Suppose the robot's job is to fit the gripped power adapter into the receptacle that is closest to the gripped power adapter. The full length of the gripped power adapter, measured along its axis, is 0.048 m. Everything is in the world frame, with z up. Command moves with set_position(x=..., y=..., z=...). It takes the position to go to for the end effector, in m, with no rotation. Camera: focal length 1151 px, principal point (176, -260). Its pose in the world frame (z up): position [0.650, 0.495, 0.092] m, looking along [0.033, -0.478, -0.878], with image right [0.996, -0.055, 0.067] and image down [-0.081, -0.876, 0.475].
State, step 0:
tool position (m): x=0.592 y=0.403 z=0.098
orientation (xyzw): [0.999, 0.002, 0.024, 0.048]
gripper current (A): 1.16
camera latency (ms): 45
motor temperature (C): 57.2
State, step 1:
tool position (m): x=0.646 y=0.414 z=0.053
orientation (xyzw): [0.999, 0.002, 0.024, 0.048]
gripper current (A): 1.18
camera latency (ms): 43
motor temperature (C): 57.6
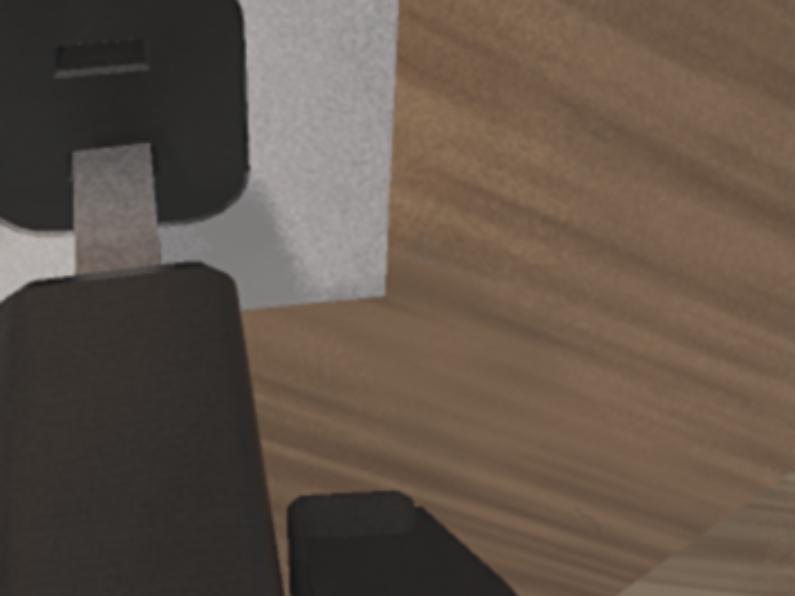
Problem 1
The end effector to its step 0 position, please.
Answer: set_position(x=0.592, y=0.403, z=0.098)
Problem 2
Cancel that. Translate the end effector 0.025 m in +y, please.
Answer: set_position(x=0.646, y=0.439, z=0.053)
